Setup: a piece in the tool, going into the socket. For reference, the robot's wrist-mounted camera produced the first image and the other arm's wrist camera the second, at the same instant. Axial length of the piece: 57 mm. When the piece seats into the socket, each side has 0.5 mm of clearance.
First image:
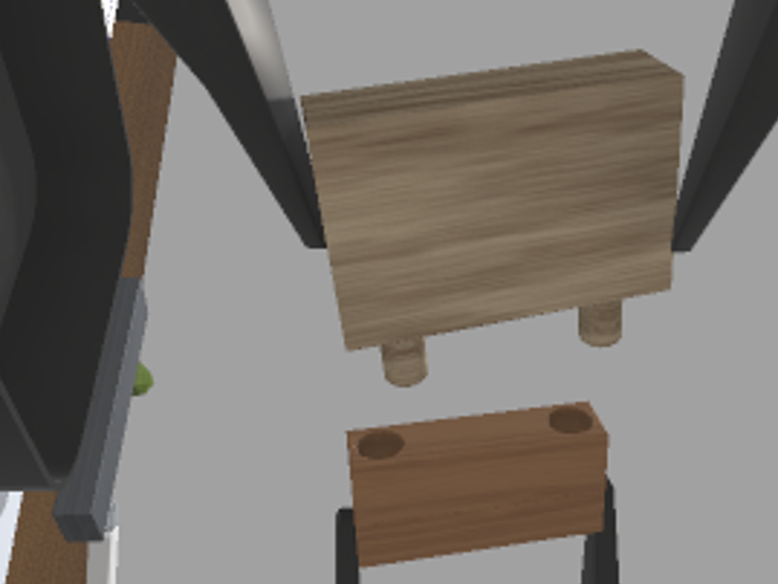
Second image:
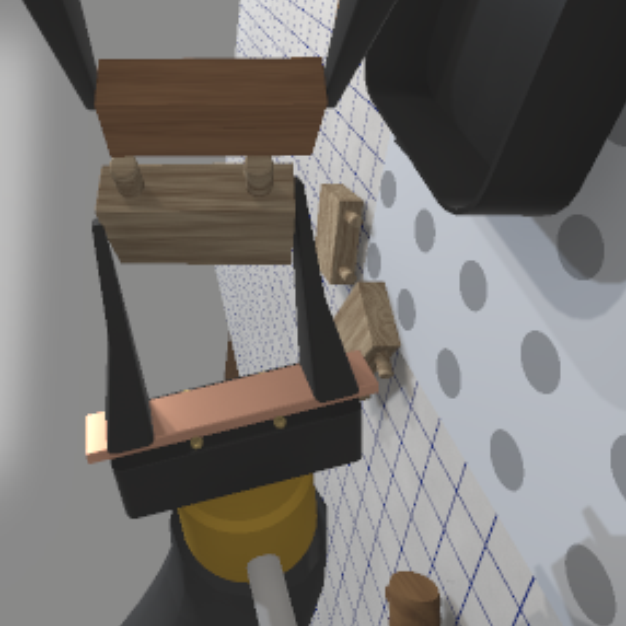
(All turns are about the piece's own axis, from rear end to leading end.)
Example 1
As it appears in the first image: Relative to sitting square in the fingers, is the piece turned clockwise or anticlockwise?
anticlockwise
